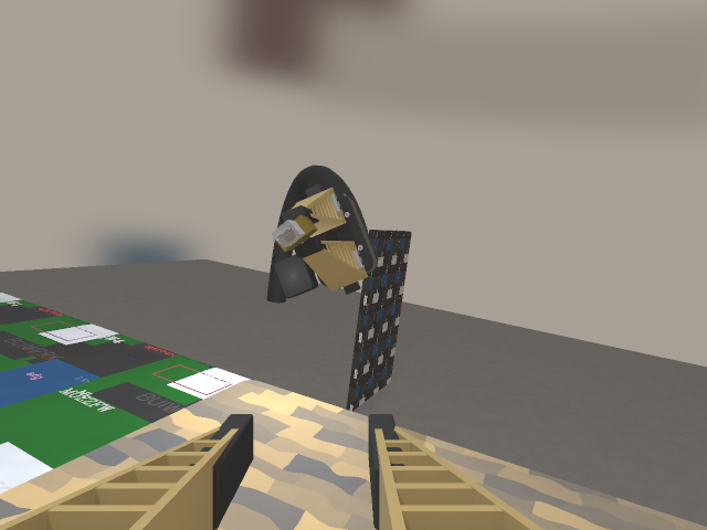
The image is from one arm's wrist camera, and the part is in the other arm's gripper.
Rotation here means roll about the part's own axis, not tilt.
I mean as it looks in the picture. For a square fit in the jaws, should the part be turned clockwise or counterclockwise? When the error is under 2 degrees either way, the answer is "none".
Clockwise
